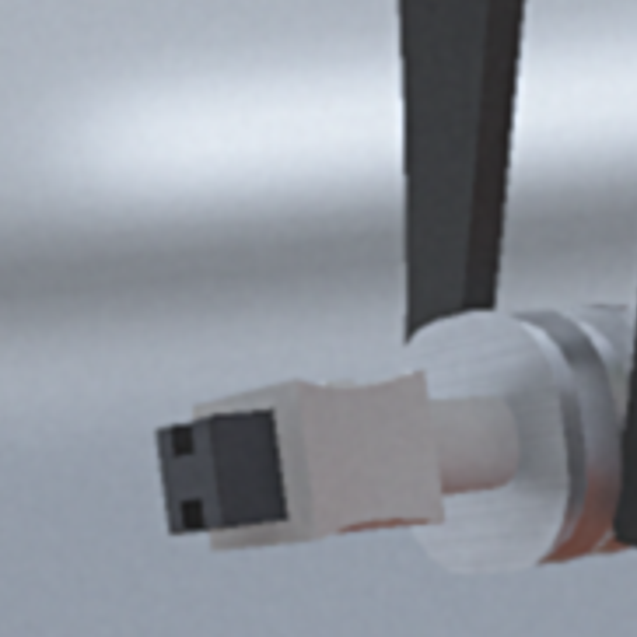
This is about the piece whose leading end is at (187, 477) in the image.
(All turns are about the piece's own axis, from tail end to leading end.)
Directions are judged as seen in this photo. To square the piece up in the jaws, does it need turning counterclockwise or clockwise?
clockwise

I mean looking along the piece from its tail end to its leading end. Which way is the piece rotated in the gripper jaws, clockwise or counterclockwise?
clockwise
